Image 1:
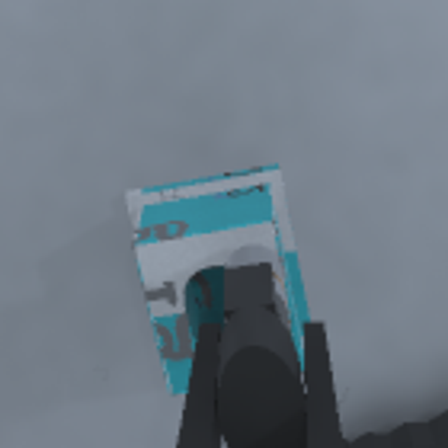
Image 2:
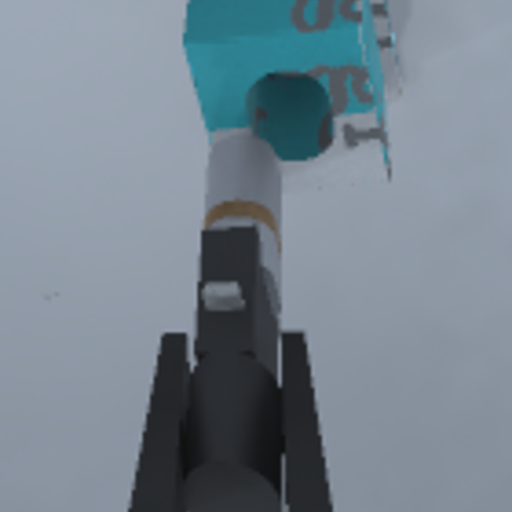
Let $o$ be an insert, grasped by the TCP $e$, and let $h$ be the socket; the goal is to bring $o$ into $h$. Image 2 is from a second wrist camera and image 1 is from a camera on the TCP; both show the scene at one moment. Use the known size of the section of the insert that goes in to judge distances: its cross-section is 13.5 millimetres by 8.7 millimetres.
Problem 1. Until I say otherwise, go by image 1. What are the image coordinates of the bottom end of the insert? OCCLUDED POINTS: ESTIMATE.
(256, 284)
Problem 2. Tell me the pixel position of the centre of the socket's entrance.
(220, 310)
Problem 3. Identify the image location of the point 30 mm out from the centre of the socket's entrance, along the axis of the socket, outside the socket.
(220, 396)
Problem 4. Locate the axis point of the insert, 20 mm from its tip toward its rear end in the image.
(258, 330)
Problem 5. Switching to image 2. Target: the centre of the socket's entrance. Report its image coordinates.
(290, 117)
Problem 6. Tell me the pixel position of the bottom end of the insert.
(245, 169)
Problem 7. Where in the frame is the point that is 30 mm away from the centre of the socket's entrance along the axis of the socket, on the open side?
(286, 292)
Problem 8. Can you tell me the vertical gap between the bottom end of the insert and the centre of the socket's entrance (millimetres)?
3.7 mm
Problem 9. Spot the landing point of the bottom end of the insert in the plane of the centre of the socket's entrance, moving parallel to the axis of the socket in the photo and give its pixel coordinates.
(247, 150)
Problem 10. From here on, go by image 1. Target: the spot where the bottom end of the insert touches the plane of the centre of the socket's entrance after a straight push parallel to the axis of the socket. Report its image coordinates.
(255, 275)
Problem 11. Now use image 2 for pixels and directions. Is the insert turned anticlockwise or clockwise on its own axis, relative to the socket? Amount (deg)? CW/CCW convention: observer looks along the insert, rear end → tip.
clockwise, 2 deg
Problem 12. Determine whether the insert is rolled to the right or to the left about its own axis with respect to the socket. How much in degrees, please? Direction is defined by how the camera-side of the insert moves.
right, 2 deg
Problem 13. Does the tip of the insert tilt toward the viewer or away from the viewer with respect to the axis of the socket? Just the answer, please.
toward
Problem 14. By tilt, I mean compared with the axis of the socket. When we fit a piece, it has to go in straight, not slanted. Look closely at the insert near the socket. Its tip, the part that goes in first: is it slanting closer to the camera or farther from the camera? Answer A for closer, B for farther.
A
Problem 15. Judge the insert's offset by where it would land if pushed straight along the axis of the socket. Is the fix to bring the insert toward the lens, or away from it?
Toward the lens, 6.0 mm.
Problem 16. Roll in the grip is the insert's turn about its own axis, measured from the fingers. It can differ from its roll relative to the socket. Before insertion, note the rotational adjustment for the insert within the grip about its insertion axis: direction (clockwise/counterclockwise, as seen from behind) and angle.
Clockwise, 7°
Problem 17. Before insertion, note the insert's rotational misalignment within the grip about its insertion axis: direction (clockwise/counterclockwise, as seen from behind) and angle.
Counterclockwise, 7°
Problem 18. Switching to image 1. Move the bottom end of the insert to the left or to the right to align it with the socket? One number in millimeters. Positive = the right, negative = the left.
-5.6
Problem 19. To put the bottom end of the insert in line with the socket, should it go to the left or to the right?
left
